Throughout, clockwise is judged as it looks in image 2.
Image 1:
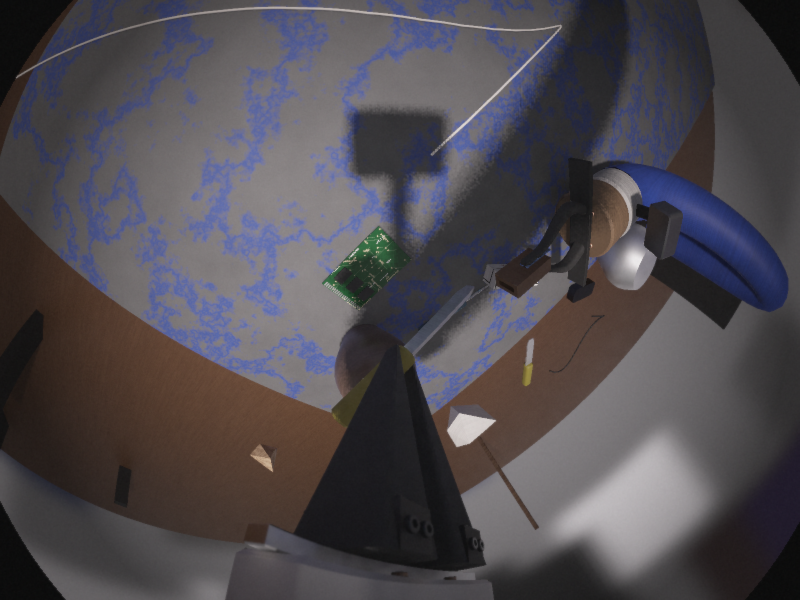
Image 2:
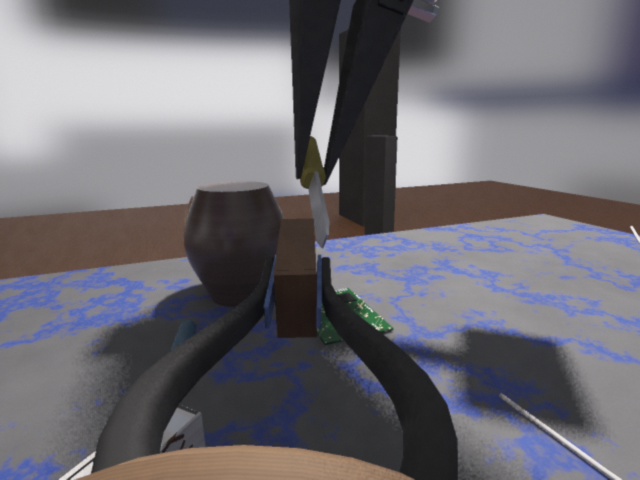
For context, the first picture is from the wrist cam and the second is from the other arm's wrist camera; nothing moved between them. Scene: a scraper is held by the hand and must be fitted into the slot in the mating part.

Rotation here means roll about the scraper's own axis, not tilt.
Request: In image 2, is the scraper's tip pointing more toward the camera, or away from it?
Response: Toward
